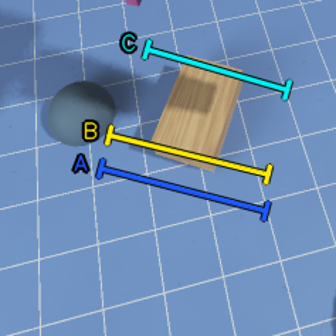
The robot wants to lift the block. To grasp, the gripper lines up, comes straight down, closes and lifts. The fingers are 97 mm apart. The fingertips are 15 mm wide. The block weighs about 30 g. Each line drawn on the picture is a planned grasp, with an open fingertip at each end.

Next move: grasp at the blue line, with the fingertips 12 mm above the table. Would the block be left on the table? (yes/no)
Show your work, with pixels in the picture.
Open fingertips: [100, 168] and [265, 211]
Way in: clear.
Between the pads: nothing. They close 9 mm to the side of it.
Answer: yes
